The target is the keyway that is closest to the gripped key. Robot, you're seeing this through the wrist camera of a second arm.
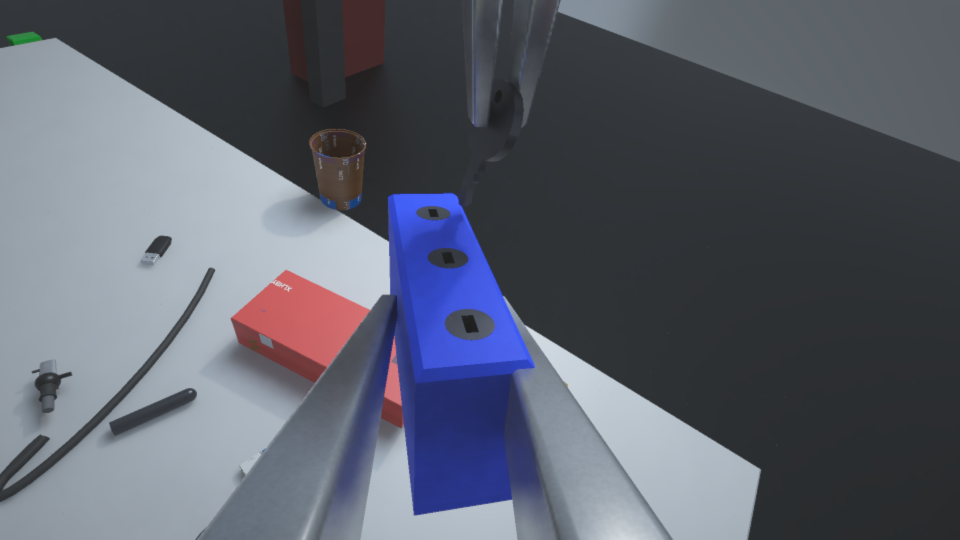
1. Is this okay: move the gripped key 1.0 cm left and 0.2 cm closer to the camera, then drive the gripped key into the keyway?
Not yet. Tilt the gripped key's back end 15.9 deg left, pivoting on its tip. Roll it 15.7 deg clockwise, as seen from its back end. Then make that move, and slide it straight in.
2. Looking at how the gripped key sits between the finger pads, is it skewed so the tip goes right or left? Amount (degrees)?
left, 16.0 deg
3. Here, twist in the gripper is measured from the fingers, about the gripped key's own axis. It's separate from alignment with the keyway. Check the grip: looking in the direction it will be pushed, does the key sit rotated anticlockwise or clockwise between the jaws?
It sits rotated anticlockwise between the jaws.
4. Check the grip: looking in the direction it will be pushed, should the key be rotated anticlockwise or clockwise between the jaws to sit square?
It should be rotated clockwise between the jaws.
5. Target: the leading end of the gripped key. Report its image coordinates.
[462, 205]
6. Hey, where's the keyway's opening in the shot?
[433, 212]
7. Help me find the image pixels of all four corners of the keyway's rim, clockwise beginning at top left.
[427, 209], [436, 208], [439, 216], [430, 217]
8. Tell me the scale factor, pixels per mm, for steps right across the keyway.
2.8
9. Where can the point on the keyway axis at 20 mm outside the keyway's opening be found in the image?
[435, 158]
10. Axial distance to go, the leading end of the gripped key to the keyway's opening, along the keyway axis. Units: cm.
0.3 cm
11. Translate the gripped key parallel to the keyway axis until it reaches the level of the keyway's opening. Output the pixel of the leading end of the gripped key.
[462, 212]
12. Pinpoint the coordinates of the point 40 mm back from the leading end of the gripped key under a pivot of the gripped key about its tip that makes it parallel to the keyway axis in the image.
[470, 88]
